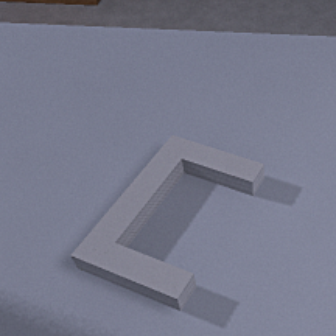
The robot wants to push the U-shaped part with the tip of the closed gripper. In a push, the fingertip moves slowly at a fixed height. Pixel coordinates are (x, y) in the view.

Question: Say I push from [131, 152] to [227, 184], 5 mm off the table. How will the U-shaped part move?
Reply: It slides, and turns clockwise by about 40° (seen from above).
